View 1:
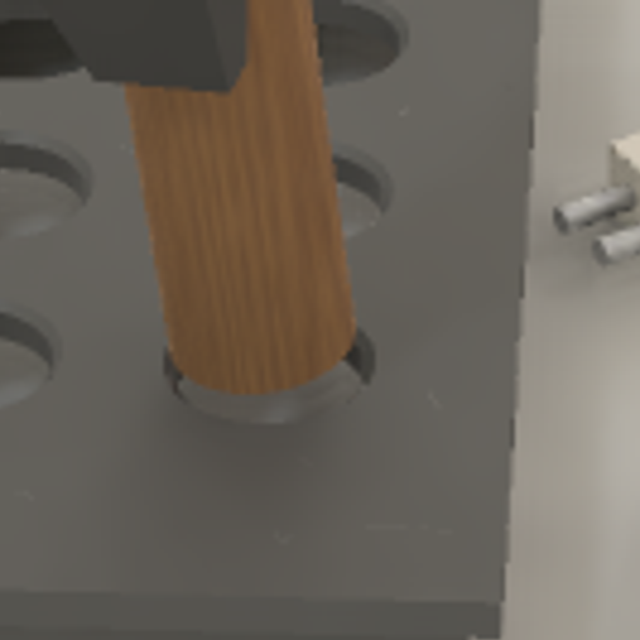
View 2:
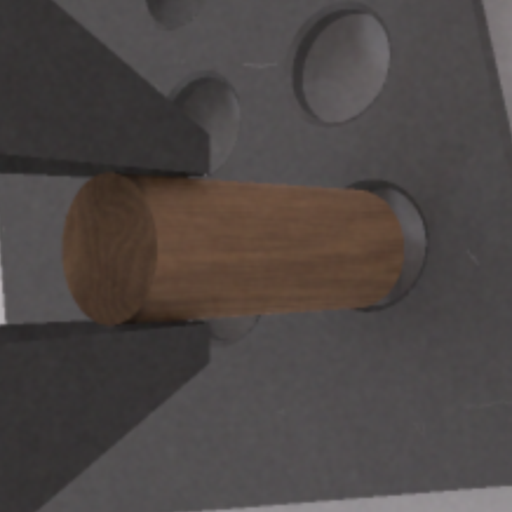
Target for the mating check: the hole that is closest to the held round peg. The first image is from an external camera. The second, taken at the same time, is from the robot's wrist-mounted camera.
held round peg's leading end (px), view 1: (262, 336)
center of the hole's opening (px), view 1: (269, 361)
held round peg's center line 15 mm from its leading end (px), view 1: (244, 218)
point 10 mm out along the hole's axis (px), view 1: (266, 280)
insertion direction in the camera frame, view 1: [0.00, 0.72, 0.69]
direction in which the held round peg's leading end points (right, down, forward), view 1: [0.09, 0.68, 0.72]
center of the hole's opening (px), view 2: (367, 245)
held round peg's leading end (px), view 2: (353, 248)
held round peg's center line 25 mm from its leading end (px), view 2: (252, 248)
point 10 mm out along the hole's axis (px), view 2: (334, 240)
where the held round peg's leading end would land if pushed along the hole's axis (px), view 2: (365, 250)
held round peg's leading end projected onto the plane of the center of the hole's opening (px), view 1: (263, 365)
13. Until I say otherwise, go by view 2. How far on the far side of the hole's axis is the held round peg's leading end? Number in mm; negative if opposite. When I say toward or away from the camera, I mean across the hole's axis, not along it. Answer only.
0.2
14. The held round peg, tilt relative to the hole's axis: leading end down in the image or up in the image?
up
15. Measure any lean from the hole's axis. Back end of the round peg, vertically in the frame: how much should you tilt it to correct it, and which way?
5.0°, up
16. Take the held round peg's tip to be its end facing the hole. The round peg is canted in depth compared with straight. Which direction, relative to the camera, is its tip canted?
Toward the camera
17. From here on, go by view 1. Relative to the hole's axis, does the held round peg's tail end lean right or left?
left
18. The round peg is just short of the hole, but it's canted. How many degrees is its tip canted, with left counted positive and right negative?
-5.5°
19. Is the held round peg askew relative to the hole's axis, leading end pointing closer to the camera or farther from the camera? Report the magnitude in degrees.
2.8° farther
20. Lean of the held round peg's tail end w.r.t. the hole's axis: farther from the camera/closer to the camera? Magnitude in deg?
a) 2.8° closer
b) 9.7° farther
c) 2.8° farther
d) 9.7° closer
a
